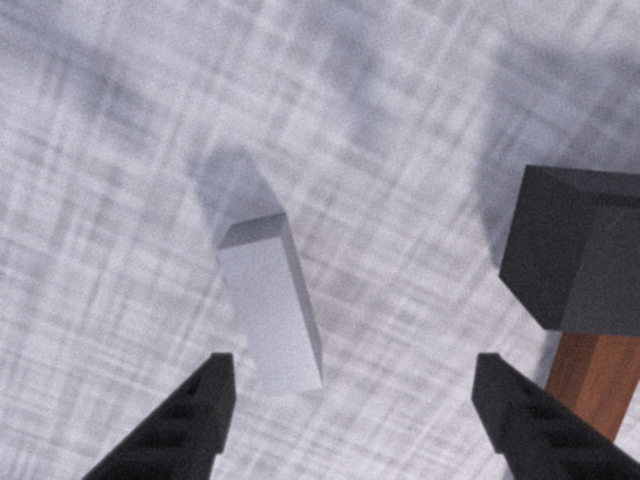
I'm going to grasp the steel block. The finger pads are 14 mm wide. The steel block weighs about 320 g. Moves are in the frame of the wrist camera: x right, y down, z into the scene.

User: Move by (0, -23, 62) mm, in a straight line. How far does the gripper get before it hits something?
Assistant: About 38 mm

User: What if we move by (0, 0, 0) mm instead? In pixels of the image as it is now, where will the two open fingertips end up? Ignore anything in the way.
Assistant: (235, 376) and (473, 376)

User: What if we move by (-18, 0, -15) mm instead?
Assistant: (151, 394) and (420, 394)

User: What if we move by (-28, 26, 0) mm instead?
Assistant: (136, 468) and (375, 468)
